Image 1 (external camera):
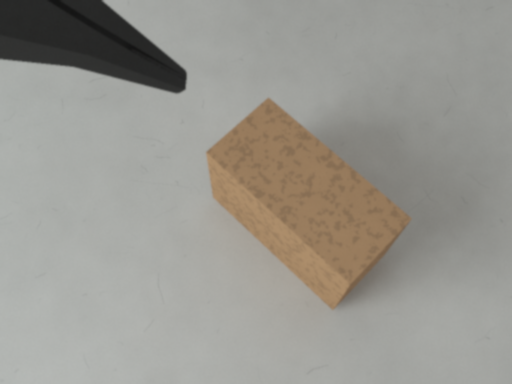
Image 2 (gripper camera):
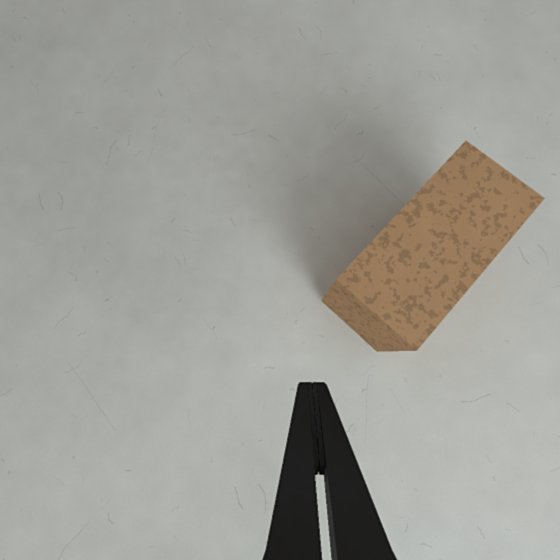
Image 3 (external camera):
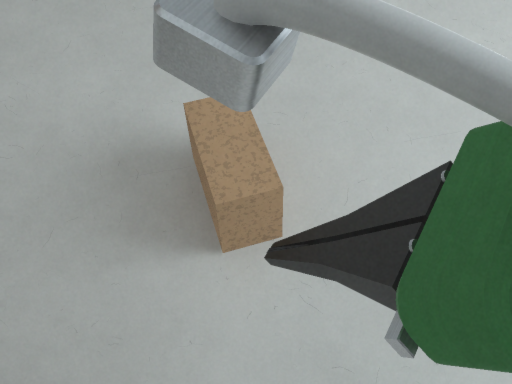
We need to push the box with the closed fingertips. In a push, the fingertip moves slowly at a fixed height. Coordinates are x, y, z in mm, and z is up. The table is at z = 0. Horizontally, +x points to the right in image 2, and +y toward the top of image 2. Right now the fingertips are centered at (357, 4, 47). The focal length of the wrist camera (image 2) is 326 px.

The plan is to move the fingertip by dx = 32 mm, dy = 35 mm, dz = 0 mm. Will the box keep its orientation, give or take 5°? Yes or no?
Yes

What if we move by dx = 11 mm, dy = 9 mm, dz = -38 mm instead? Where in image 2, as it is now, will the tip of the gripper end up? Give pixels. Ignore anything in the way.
(327, 359)

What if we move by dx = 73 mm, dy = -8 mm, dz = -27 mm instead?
(471, 399)
